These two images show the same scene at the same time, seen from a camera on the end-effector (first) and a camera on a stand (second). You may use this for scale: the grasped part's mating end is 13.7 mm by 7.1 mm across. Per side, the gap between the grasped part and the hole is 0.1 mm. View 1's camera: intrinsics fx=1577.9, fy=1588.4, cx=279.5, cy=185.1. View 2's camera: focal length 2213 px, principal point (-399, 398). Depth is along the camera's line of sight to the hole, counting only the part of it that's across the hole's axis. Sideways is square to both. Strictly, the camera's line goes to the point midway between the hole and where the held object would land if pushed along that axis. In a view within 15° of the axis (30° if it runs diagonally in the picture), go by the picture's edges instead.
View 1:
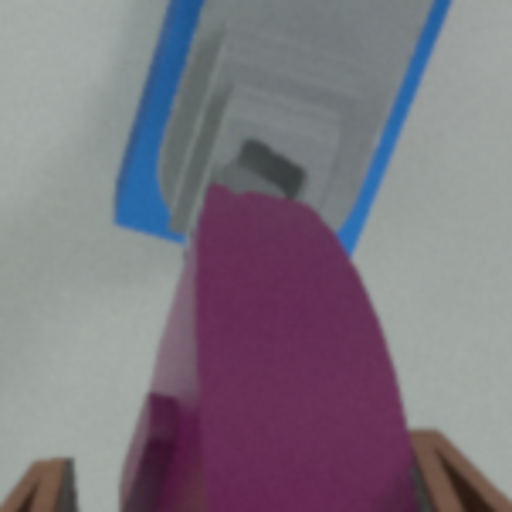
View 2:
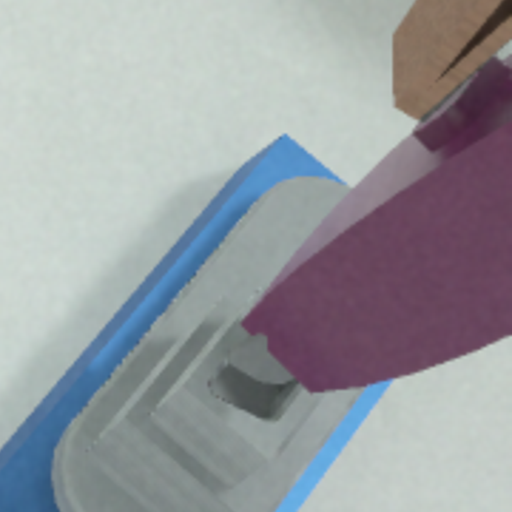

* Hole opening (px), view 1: (258, 204)
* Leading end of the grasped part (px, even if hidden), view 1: (238, 206)
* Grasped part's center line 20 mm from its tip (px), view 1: (248, 317)
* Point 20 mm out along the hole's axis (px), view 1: (247, 308)
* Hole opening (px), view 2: (267, 369)
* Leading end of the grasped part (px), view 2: (262, 346)
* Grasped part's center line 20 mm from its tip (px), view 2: (379, 274)
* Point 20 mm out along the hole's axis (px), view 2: (366, 284)
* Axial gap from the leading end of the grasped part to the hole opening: 2.0 mm
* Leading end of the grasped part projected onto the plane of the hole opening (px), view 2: (252, 355)
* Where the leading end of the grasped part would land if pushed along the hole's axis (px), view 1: (239, 197)
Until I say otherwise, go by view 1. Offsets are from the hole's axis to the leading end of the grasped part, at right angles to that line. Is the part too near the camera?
Yes
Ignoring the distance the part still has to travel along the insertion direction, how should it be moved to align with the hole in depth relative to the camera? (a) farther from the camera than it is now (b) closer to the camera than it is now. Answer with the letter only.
a
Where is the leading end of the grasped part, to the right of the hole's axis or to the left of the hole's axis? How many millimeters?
Left, 2.1 mm
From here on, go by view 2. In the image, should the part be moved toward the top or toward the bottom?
Bottom
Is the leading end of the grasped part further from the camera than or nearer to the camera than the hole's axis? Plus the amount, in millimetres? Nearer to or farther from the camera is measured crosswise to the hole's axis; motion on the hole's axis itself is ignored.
Nearer, 0.1 mm
